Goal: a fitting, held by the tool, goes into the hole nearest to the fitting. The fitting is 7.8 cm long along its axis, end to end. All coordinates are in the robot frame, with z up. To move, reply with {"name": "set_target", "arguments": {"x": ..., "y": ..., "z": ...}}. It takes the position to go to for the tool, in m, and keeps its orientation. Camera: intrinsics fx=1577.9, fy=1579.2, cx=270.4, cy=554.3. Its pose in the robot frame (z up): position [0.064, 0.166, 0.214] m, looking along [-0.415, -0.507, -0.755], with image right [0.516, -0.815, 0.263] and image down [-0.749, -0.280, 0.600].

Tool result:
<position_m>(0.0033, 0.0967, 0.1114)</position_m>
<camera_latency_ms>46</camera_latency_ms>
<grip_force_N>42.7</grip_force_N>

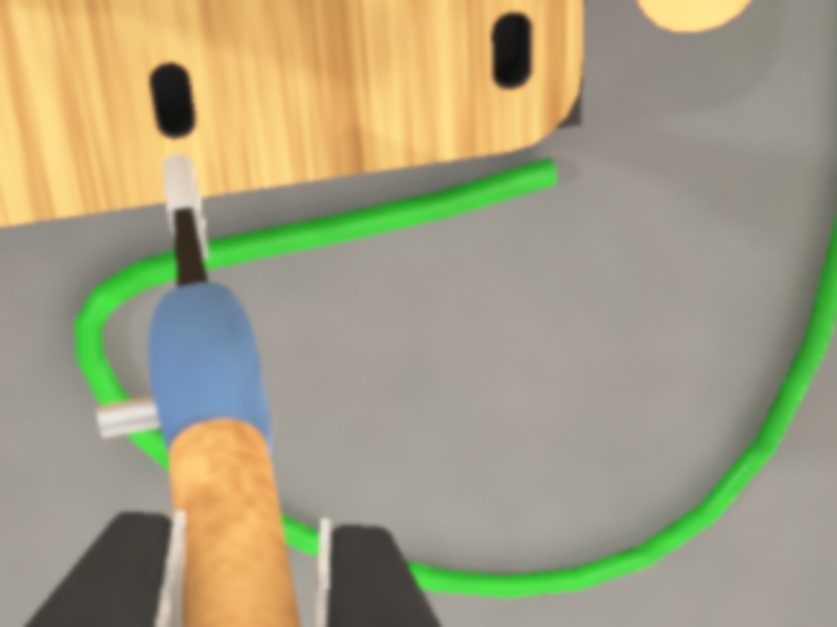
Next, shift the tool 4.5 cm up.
{"name": "set_target", "arguments": {"x": 0.0033, "y": 0.0967, "z": 0.1564}}
